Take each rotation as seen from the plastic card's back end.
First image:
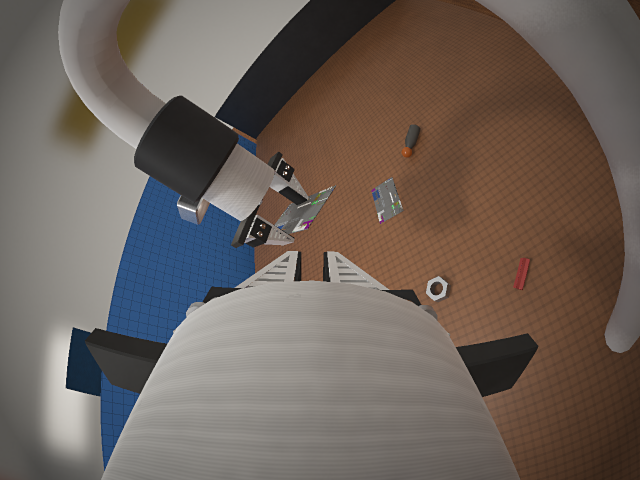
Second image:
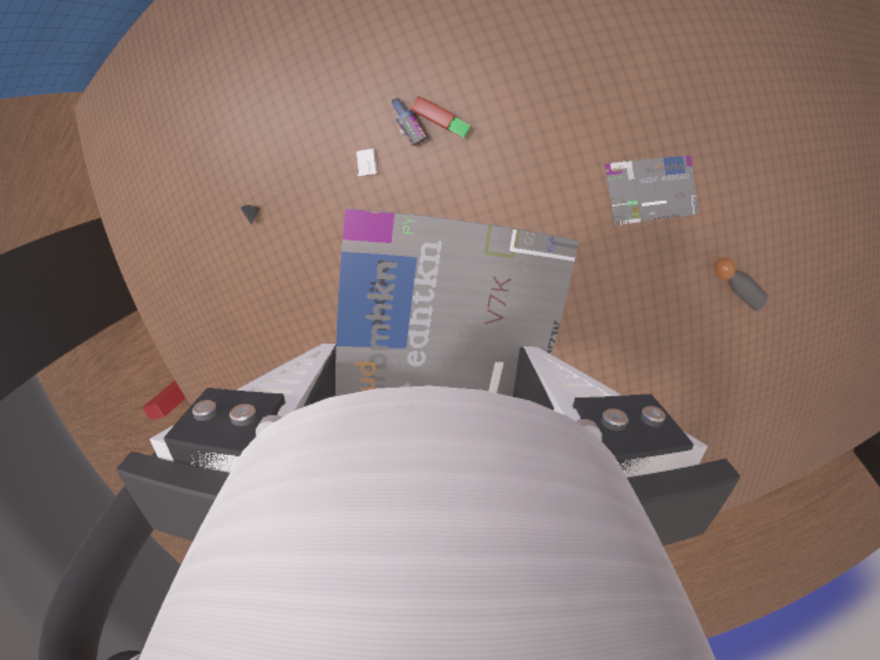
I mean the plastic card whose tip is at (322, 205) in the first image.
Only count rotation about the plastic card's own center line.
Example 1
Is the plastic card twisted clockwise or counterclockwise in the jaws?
counterclockwise
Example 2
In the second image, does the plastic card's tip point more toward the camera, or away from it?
away
